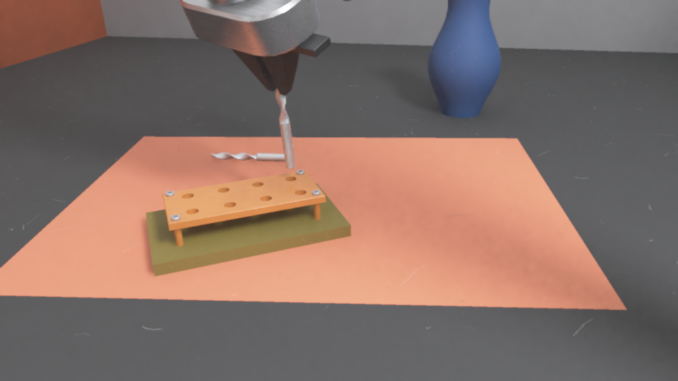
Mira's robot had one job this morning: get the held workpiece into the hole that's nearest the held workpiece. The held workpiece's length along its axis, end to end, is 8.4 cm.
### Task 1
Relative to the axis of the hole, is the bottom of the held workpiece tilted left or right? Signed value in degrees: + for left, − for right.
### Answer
-4
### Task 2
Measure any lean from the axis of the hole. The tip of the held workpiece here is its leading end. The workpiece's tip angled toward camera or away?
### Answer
toward
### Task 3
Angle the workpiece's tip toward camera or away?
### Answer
away
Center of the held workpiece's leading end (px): (290,167)
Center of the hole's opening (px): (290,178)
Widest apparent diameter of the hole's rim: 11 px
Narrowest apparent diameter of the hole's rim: 5 px
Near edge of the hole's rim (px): (291,181)
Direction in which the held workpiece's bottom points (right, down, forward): [0.10, 0.93, 0.36]
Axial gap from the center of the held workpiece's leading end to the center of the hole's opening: 9 mm
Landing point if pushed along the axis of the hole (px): (291,178)
